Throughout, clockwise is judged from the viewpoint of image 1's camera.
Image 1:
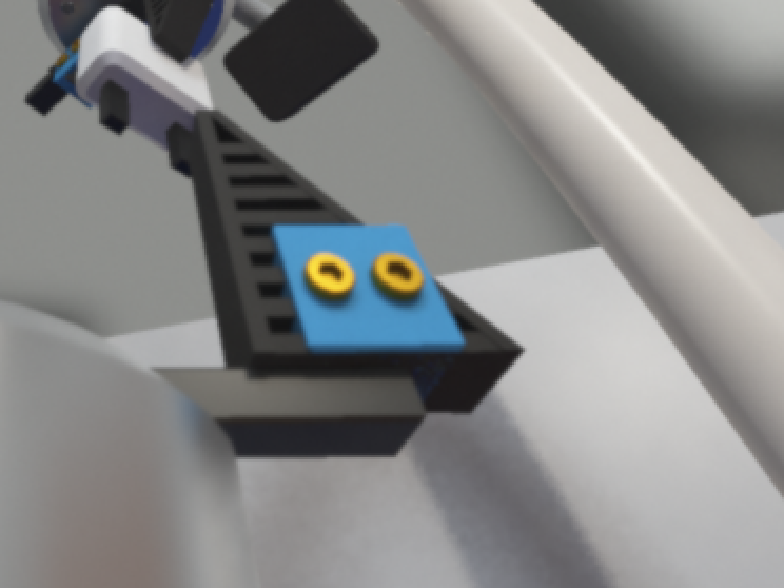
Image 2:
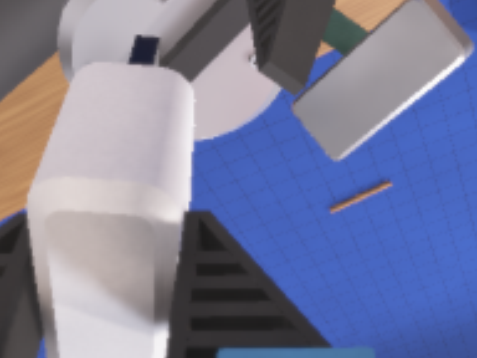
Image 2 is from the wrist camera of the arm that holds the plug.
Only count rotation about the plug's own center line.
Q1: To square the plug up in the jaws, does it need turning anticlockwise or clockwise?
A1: clockwise
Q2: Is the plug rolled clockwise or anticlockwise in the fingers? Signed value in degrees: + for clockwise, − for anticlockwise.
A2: -6.2
